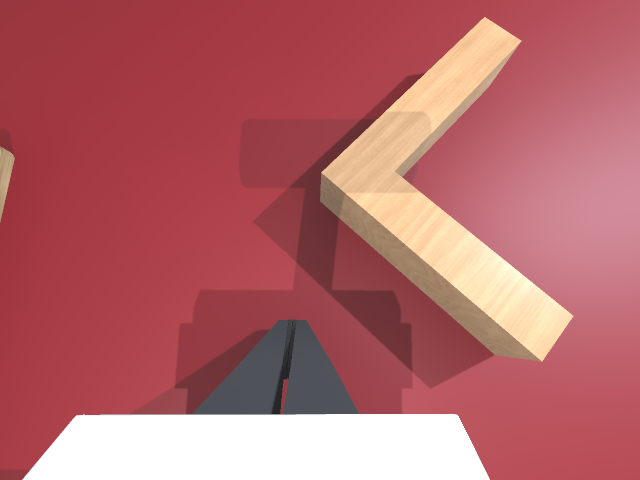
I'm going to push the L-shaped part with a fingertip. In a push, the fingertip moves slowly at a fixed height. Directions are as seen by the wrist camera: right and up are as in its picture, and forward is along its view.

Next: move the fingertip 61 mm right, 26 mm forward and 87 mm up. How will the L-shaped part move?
It slides, and turns clockwise by about 15° (seen from above).
